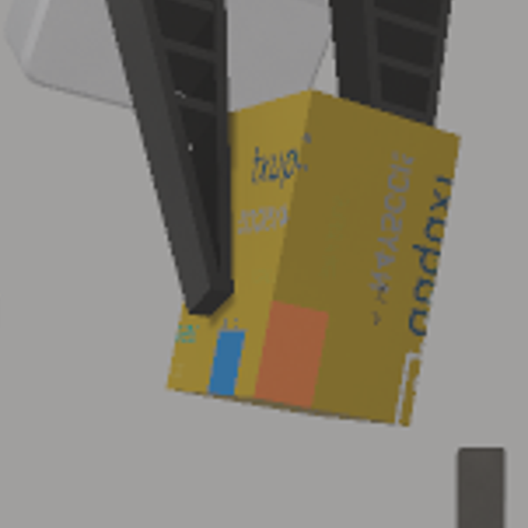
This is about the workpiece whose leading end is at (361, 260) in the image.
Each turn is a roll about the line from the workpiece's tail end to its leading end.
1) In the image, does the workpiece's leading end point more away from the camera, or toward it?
toward
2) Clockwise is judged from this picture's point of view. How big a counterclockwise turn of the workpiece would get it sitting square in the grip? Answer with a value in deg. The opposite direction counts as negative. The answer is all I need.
2
